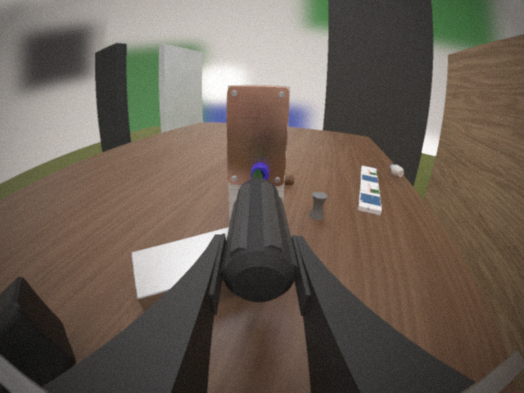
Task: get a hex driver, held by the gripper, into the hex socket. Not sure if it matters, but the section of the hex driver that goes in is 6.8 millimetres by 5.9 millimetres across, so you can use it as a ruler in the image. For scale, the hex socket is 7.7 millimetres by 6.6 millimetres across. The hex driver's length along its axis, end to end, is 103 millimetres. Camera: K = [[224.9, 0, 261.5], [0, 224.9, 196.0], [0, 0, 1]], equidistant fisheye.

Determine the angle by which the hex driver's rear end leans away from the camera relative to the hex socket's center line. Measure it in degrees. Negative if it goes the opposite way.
-1.4
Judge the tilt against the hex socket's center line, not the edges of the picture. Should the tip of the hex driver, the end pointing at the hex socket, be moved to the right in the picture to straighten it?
Yes
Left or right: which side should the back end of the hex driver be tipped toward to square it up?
Left
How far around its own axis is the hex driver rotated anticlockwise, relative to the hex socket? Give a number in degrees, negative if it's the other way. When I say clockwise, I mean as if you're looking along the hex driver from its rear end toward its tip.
-0.5
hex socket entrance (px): (259, 175)
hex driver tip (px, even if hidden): (257, 173)
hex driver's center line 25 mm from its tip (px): (257, 186)
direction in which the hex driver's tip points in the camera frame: [-0.02, -0.41, 0.91]
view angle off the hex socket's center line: 20.3°
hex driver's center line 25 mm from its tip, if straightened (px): (255, 187)
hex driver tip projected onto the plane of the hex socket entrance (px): (257, 172)
